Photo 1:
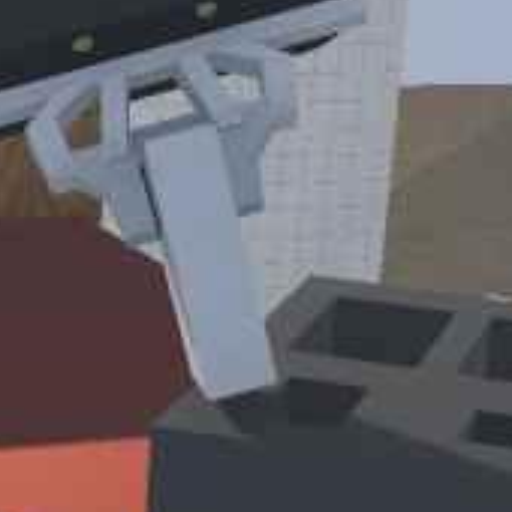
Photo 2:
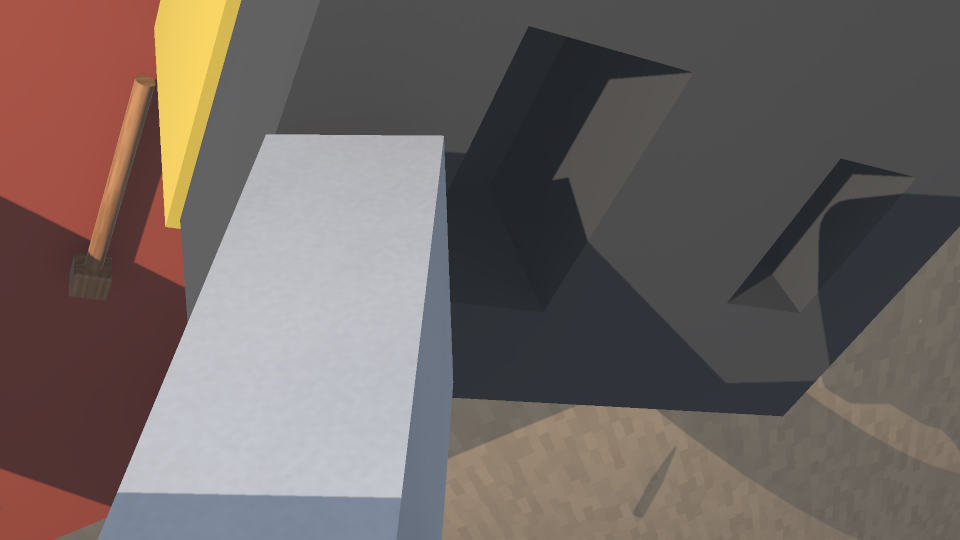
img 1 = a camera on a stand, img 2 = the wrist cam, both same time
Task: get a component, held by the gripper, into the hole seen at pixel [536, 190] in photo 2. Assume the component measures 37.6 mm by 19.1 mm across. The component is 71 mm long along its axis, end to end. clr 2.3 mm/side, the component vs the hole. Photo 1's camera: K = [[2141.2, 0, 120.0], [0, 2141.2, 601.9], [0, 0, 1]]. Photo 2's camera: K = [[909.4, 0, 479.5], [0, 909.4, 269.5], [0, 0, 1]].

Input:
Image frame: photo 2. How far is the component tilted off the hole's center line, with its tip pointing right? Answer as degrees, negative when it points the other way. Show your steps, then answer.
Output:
Tip at (370, 267)
30 mm back along its center line: (331, 465)
If it were straight, that would be at (428, 475)
The difference has a component of 81.1 px left
At about 10.37 px/mm, that's 81.1 / 10.37 = 7.8 mm
Its back end leans asin(7.8 / 30) = 15° that way, so its tip points right
Answer: 15

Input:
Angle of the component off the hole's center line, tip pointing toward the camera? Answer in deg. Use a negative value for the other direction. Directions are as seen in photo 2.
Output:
-11

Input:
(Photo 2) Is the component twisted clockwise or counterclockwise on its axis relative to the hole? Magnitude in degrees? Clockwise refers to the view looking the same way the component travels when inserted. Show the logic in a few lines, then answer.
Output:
Across its tip, its midline runs from (297, 266) to (443, 268)
Matched to the hole, that would run from (299, 243) to (438, 291)
So it's rolled about 24° counterclockwise
Answer: counterclockwise, 24 deg
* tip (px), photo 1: (234, 379)
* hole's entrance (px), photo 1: (313, 401)
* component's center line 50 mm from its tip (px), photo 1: (189, 203)
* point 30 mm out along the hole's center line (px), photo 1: (323, 297)
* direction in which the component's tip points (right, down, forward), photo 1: [0.26, 0.92, 0.30]
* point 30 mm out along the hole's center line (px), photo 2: (625, 365)
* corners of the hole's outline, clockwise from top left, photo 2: (528, 25), (693, 72), (543, 312), (396, 295)
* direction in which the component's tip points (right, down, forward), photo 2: [0.03, -0.63, 0.78]
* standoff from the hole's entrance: 6.5 mm
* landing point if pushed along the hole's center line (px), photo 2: (360, 232)
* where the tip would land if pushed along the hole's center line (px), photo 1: (232, 402)
